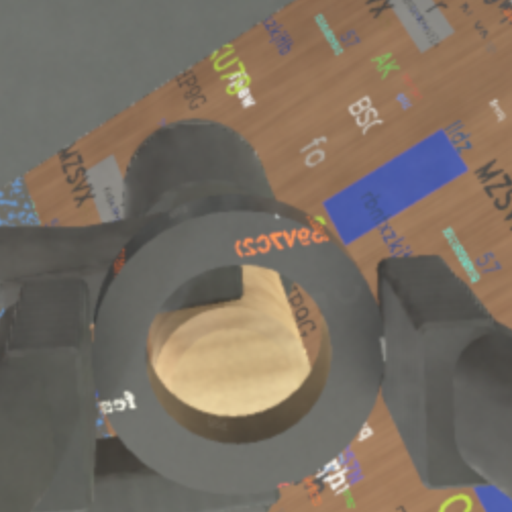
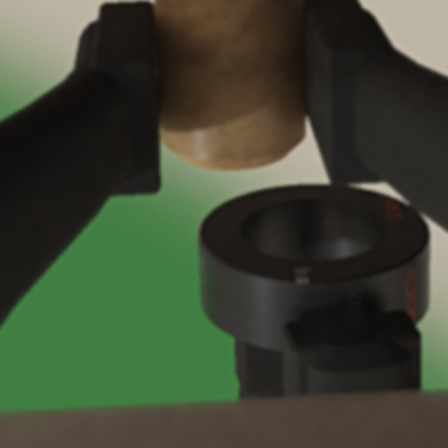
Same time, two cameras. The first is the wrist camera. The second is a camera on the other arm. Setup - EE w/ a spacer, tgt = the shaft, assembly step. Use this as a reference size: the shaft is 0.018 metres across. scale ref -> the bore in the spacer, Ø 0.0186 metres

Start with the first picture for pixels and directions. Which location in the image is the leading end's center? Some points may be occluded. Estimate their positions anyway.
(233, 331)
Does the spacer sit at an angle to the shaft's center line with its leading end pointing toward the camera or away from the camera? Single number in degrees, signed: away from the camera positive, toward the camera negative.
0
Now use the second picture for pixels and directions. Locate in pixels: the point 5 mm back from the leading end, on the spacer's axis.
(313, 264)
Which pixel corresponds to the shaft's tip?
(234, 148)
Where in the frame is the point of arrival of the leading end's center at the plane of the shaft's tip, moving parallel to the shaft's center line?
(311, 142)
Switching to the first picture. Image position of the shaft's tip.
(233, 388)
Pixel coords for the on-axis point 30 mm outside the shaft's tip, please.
(251, 478)
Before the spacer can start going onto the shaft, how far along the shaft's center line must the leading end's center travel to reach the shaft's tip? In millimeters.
11.6 mm
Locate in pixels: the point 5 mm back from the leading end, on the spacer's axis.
(236, 343)
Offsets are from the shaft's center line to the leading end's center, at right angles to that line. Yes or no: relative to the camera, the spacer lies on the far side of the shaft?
No
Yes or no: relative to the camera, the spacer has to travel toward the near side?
No
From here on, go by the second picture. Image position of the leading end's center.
(313, 227)
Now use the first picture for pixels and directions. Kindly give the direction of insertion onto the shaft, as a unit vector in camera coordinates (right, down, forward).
[-0.02, -0.23, 0.97]
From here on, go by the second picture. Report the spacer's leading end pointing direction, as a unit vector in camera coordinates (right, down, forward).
[-0.04, -0.96, -0.27]
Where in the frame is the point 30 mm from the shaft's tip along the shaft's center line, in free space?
(241, 366)
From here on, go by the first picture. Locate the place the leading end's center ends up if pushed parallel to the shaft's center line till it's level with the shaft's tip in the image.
(227, 304)
